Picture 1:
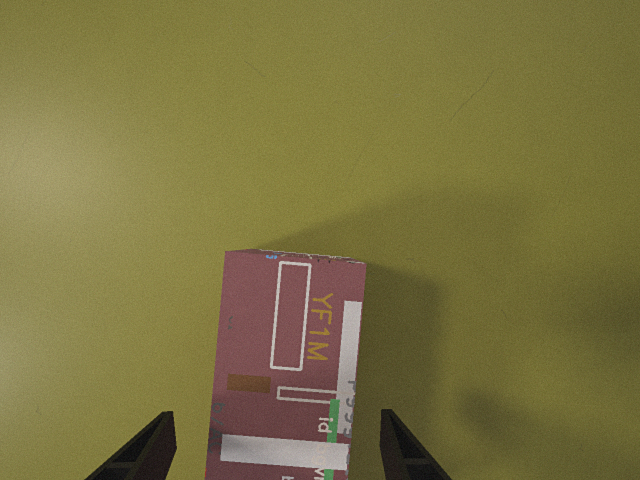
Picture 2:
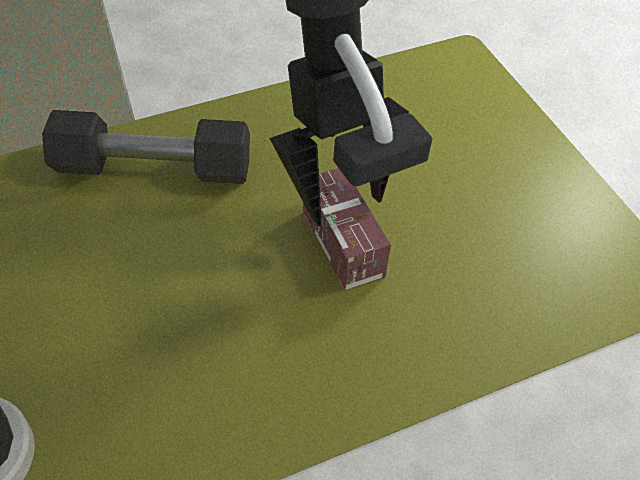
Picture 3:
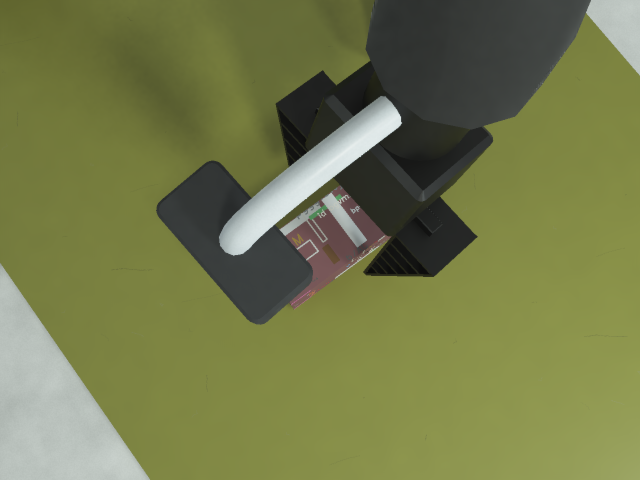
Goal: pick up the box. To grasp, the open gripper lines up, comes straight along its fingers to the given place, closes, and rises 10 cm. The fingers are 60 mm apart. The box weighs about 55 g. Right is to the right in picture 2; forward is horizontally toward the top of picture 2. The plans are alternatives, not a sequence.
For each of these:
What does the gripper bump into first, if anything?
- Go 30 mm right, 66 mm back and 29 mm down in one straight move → Nothing
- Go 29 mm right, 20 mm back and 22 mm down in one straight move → The box
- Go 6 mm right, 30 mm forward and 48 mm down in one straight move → The box
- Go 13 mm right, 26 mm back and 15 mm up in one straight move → Nothing
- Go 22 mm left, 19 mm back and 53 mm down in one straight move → The box
